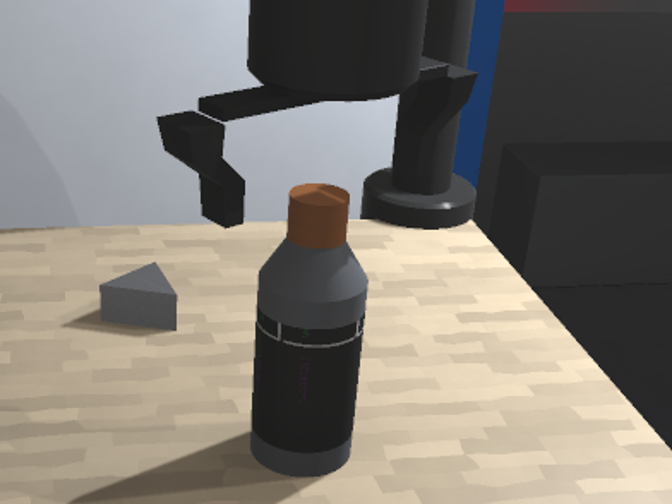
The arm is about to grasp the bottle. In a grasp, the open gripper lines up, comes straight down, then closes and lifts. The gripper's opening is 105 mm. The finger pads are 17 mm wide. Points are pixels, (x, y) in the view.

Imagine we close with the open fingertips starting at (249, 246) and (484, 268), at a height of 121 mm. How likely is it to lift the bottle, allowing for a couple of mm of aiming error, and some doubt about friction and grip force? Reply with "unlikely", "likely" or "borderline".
unlikely
